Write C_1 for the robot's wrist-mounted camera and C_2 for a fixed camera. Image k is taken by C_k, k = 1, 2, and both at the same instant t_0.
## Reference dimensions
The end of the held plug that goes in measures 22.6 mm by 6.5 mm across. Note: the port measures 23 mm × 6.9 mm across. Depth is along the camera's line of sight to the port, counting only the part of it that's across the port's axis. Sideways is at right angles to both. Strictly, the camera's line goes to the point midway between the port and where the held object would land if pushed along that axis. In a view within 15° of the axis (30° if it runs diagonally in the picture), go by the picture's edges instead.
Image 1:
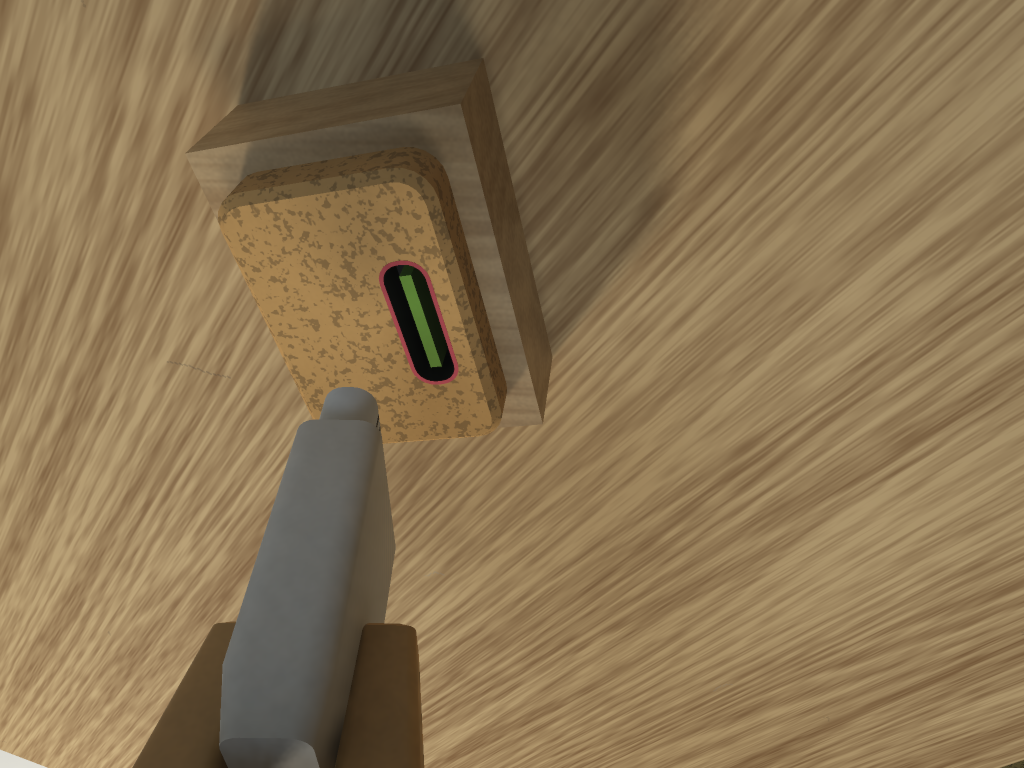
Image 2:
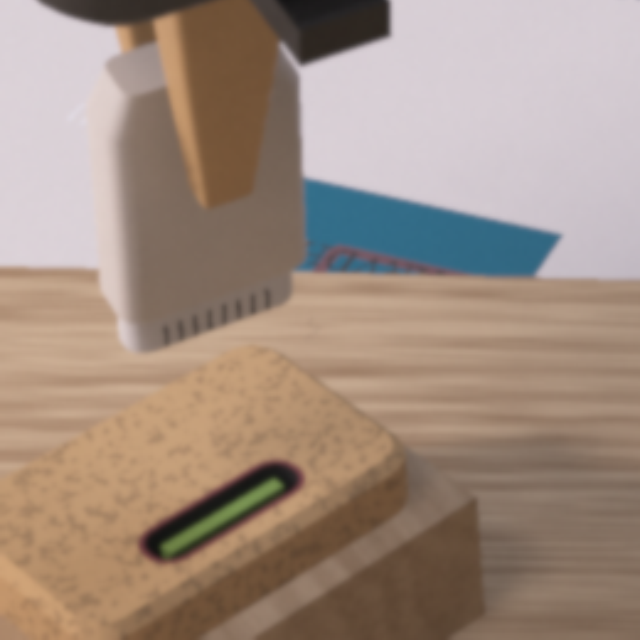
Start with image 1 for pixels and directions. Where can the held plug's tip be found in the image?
[359, 452]

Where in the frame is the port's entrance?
[420, 326]

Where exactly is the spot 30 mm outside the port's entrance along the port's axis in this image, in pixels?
[371, 454]

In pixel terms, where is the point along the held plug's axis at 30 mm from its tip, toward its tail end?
[313, 658]

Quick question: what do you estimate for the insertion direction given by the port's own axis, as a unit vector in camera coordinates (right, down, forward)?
[0.13, -0.63, 0.77]

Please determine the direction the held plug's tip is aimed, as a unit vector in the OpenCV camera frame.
[0.01, -0.63, 0.77]

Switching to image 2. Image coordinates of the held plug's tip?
[207, 313]

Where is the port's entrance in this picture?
[222, 511]

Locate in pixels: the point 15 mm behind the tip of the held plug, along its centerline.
[201, 226]

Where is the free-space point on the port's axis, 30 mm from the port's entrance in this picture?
[201, 330]

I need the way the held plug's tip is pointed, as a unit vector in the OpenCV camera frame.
[-0.09, 0.78, 0.62]

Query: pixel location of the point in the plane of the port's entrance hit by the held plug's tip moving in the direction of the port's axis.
[229, 501]

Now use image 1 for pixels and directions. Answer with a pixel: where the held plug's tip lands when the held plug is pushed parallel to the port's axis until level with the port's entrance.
[412, 317]

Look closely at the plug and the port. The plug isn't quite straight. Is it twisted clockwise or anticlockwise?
clockwise

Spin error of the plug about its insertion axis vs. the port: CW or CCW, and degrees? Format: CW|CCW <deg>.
CW 13

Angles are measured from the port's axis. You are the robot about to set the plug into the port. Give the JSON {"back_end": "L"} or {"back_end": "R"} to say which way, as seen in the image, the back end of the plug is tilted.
{"back_end": "R"}

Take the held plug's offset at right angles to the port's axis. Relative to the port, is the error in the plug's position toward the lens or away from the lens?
Toward the lens

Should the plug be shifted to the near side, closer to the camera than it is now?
No

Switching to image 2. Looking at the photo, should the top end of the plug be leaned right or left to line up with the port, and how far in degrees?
Left, 2°

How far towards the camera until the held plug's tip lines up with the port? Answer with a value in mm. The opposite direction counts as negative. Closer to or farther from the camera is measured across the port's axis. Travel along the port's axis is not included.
2
